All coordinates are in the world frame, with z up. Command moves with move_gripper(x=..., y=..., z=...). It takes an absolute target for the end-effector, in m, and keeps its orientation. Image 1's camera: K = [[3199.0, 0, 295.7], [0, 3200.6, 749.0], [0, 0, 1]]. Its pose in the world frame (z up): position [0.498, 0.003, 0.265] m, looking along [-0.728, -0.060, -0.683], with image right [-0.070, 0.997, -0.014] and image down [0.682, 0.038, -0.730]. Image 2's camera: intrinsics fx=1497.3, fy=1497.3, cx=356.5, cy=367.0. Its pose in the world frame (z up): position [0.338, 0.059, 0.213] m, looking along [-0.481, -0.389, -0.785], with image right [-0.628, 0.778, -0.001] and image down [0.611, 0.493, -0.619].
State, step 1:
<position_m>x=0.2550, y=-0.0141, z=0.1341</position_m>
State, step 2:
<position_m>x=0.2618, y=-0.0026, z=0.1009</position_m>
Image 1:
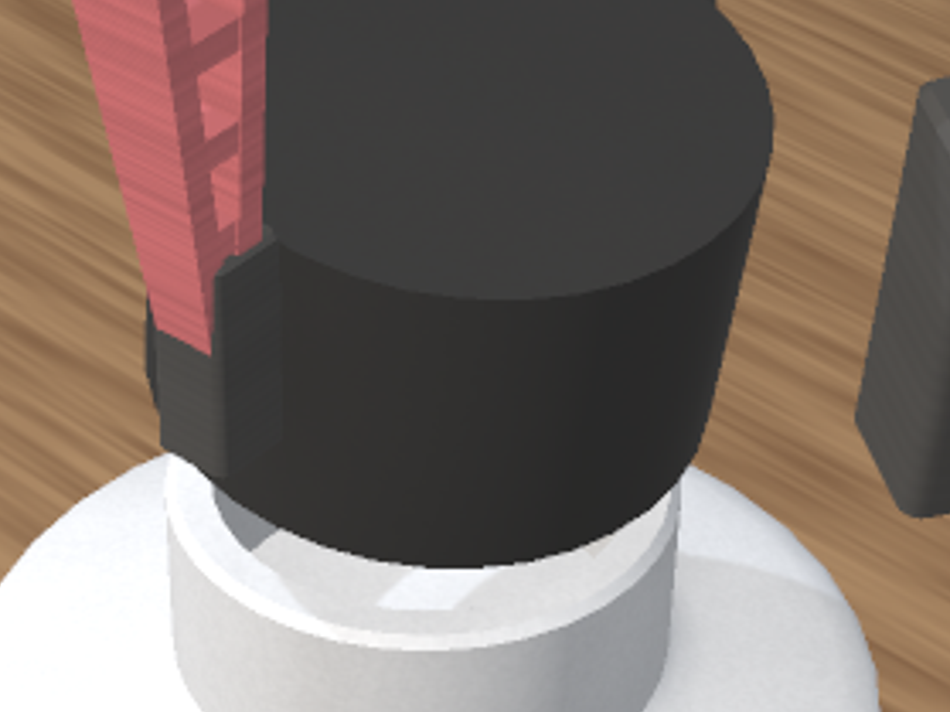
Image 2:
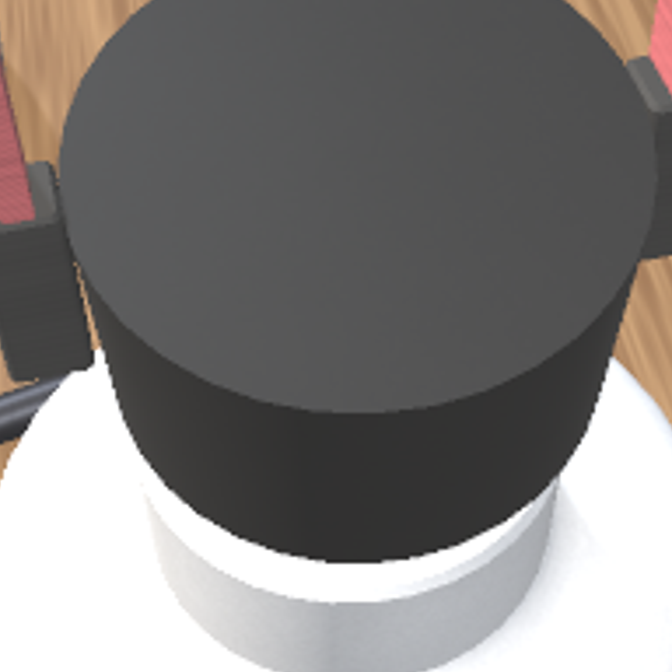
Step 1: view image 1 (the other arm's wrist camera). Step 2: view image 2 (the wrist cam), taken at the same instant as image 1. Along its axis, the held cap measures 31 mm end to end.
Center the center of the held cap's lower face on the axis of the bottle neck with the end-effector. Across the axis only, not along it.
move_gripper(x=0.2628, y=-0.0029, z=0.1009)
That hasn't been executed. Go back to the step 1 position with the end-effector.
move_gripper(x=0.2550, y=-0.0141, z=0.1341)
